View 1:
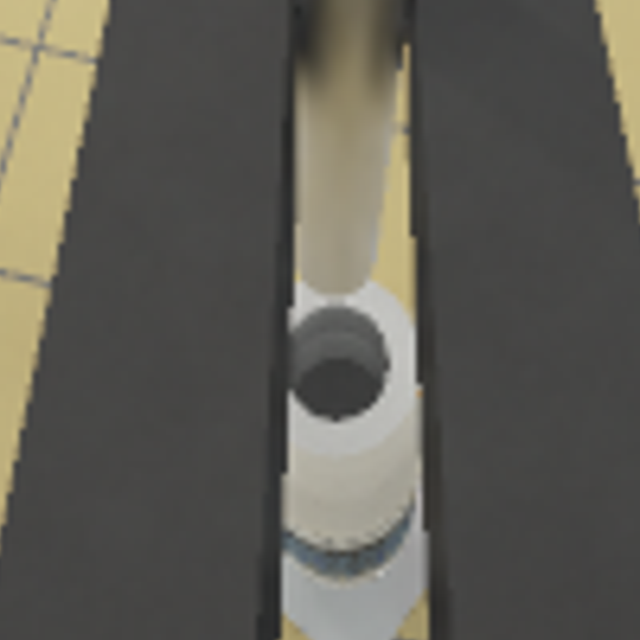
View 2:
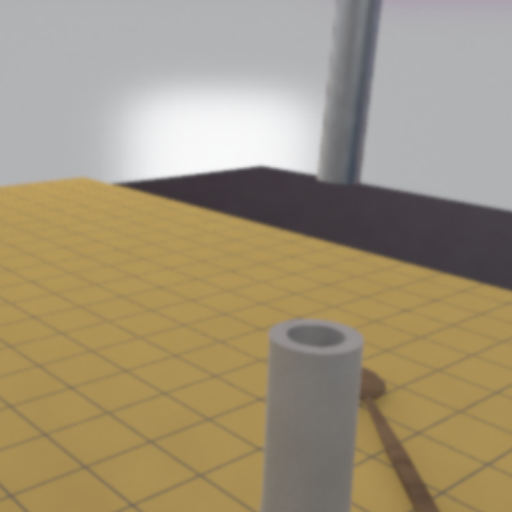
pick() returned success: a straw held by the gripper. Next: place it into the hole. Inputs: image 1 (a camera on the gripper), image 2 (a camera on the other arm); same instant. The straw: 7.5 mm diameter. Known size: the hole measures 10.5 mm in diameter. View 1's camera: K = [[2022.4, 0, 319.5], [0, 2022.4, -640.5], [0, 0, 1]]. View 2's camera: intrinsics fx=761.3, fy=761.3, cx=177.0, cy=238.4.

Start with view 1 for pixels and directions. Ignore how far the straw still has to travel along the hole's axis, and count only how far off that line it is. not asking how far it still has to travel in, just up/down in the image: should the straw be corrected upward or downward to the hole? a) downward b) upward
a
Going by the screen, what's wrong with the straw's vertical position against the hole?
It's high
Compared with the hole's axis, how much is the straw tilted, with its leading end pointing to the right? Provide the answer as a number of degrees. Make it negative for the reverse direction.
-2
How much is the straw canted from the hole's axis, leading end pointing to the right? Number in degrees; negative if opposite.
-2
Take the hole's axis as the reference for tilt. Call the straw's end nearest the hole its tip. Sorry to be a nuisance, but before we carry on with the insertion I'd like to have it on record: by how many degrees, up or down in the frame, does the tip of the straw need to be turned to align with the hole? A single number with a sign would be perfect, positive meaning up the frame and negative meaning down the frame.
+3°
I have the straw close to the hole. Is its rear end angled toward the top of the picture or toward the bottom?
Top
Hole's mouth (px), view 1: (336, 362)
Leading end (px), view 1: (335, 252)
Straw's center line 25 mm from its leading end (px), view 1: (341, 167)
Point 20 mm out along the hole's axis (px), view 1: (334, 323)
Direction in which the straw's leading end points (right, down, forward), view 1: [-0.01, 0.62, 0.79]
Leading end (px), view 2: (338, 180)
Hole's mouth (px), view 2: (316, 335)
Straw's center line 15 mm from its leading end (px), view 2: (348, 92)
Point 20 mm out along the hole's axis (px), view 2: (322, 226)
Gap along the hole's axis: 27.3 mm
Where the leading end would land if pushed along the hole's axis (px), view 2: (328, 328)
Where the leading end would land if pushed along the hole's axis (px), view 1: (337, 312)
